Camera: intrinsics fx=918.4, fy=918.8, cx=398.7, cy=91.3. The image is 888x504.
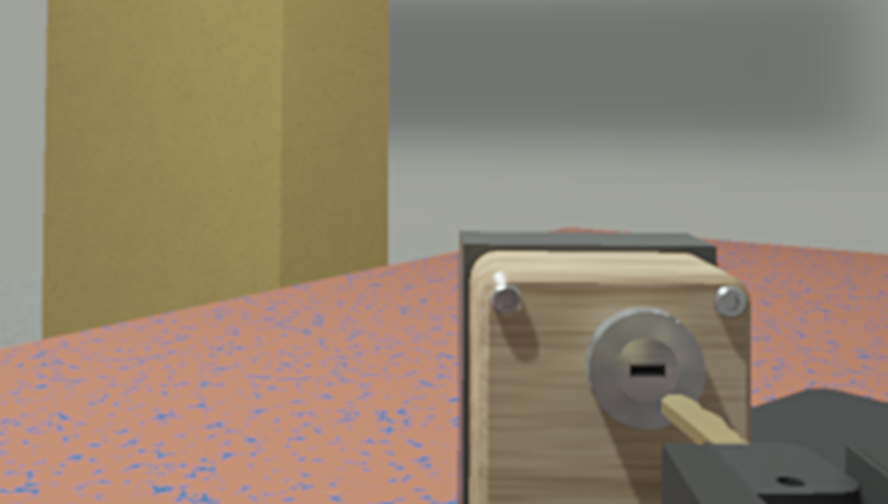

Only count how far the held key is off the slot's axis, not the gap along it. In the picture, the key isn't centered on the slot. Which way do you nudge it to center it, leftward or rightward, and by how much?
Leftward, 2 mm
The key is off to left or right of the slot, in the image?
Right
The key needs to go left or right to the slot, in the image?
Left
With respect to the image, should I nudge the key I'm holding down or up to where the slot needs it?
up
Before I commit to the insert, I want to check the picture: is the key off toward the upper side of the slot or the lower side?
It's off toward the lower side in the picture.
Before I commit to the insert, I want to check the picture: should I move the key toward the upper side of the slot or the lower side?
Move it toward the upper side in the picture.
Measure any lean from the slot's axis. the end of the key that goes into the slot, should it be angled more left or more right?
right
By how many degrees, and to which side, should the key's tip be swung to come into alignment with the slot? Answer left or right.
6.3 degrees, right
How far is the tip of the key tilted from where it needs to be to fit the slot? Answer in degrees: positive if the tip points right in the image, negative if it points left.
-6.3°
